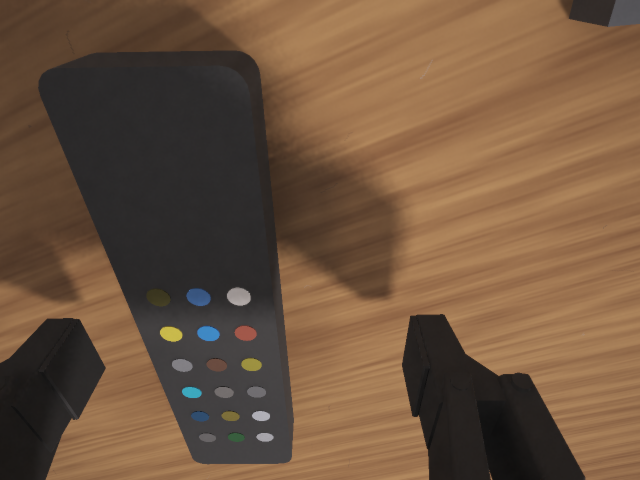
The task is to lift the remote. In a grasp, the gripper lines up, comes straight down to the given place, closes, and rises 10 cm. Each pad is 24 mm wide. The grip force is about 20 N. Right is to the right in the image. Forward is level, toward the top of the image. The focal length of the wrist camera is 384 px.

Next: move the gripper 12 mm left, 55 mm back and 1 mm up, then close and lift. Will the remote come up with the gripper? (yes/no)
no
